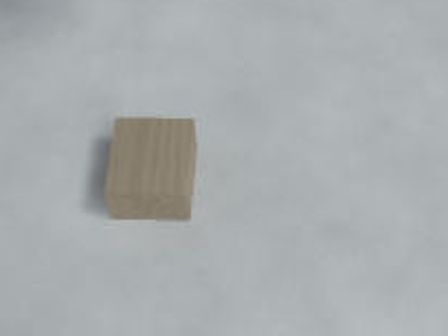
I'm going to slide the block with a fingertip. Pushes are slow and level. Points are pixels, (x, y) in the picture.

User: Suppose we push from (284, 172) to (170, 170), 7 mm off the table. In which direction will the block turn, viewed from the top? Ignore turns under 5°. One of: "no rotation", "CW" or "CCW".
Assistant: no rotation
